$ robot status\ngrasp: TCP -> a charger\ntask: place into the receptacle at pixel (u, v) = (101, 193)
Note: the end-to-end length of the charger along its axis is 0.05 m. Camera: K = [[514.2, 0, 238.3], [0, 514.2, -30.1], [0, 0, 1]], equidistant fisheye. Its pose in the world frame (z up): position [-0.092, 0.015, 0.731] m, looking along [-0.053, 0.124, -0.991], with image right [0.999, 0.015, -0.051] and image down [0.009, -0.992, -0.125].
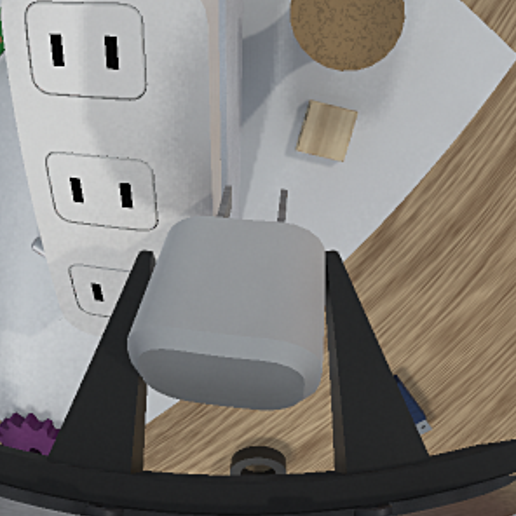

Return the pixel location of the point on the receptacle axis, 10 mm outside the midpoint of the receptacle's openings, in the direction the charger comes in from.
[88, 217]
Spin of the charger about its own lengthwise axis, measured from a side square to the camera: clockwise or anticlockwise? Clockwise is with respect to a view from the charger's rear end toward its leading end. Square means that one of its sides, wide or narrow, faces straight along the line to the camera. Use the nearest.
Anticlockwise
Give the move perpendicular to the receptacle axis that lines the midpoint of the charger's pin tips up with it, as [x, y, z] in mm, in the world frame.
[-37.5, -2.4, -0.8]
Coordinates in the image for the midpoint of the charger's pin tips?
[256, 196]
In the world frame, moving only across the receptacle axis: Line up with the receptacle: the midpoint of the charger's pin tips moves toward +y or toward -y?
-y
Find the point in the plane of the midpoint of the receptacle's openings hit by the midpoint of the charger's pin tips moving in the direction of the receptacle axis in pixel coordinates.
[256, 194]
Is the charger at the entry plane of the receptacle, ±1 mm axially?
Yes
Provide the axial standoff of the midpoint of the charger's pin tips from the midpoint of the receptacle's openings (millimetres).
0.9 mm
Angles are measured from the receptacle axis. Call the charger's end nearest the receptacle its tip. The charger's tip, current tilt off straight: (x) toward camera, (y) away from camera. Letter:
x
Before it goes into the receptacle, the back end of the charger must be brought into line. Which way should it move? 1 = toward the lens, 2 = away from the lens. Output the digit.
1
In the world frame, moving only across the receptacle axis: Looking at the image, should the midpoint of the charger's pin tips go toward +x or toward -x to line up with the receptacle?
-x
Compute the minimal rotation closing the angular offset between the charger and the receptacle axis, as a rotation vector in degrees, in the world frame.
[-4, 5, 2]
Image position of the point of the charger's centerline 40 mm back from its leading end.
[229, 337]
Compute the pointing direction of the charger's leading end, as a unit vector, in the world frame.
[0.09, 0.38, -0.92]
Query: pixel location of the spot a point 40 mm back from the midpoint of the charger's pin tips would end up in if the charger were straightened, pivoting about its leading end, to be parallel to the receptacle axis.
[250, 329]
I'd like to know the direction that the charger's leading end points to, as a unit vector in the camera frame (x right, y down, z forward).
[0.14, -0.26, 0.95]
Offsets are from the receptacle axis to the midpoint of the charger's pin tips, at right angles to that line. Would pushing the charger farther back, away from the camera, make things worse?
No
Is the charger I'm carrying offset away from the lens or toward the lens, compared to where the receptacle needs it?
It's offset toward the lens.
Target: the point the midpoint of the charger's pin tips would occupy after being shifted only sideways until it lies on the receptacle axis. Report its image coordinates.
[100, 195]
